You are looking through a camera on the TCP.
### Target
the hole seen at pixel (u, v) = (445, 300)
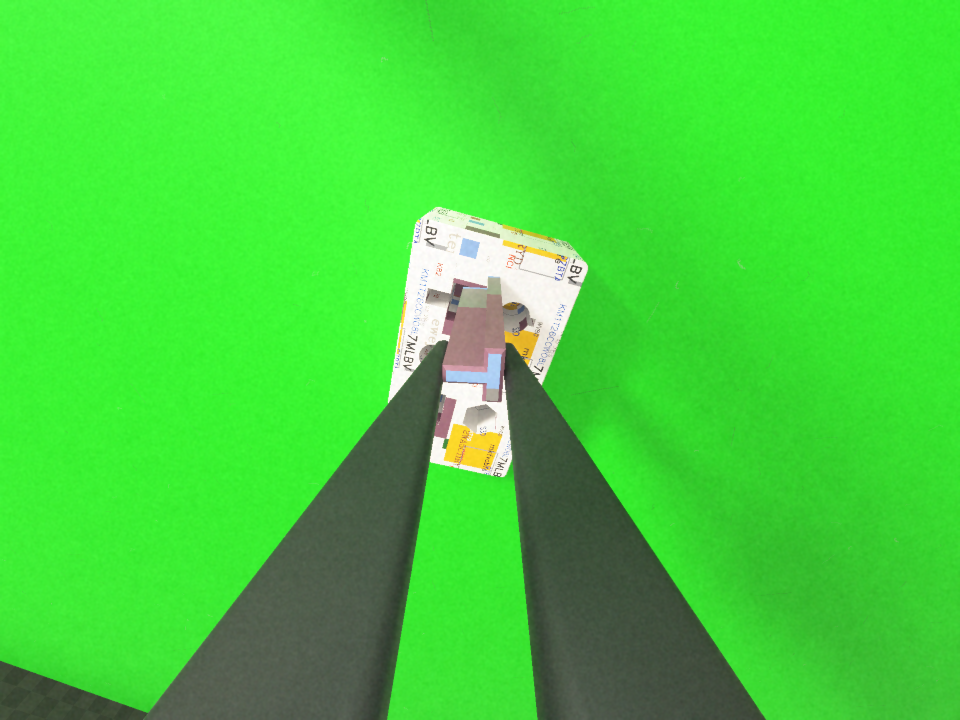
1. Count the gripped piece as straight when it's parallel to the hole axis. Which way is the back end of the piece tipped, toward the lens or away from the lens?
Toward the lens

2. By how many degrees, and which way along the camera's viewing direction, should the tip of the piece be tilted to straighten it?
2.2° toward the camera

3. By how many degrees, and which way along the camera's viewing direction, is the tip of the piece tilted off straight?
2.2° away from the camera

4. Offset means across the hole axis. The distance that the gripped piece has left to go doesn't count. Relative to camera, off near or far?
Near

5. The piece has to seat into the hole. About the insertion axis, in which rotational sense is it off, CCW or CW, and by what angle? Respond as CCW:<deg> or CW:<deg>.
CCW:12.0

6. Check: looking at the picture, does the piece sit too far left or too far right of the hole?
Too far right
